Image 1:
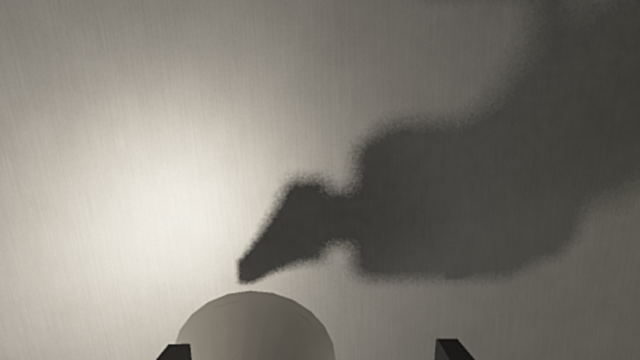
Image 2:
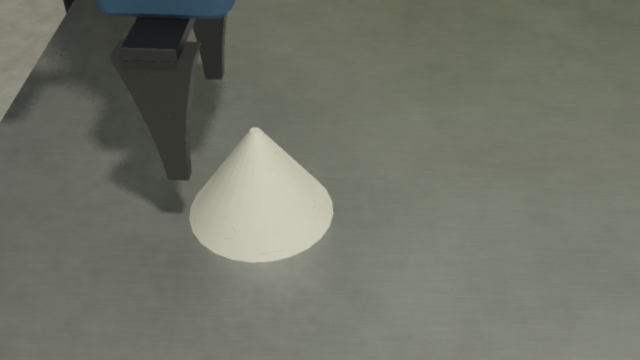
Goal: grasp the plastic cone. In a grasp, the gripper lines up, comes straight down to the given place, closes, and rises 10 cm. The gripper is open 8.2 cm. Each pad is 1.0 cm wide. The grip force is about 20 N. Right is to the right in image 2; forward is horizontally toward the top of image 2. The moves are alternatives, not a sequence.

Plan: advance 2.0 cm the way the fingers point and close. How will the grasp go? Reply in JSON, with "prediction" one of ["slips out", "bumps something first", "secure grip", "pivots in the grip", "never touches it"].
{"prediction": "never touches it"}

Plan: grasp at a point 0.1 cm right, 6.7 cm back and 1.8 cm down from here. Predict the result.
A finger hits the plastic cone on the way in.

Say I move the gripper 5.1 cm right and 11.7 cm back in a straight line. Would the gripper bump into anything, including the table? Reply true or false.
true
